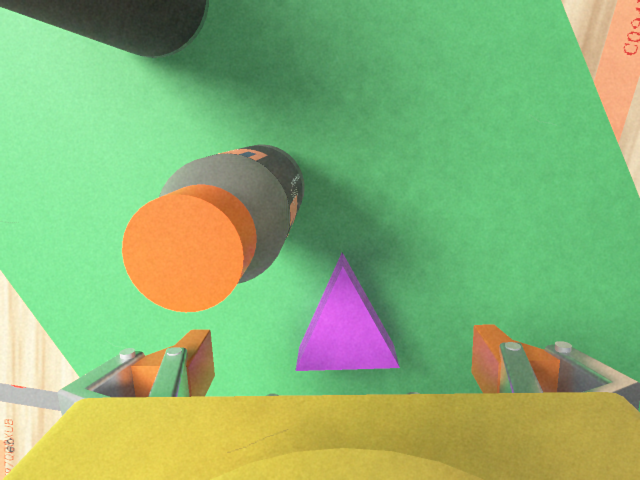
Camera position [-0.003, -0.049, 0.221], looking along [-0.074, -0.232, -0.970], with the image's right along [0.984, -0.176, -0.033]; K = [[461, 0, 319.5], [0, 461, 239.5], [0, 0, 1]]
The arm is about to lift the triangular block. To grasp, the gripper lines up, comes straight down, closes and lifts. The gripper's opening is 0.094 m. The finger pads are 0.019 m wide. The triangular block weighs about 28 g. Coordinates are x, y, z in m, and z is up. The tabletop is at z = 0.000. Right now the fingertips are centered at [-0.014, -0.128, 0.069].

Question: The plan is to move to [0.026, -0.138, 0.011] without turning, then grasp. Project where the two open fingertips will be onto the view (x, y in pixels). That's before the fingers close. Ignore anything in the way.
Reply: [329, 304] and [525, 300]

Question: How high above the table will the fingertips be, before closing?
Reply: 0.011 m

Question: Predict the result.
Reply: A finger hits the triangular block on the way in.

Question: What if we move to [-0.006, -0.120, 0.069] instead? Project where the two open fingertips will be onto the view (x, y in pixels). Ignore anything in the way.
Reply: [231, 331] and [495, 327]

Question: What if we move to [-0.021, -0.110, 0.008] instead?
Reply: [224, 263] and [419, 258]

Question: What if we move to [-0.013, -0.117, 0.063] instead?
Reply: [213, 320] and [469, 315]
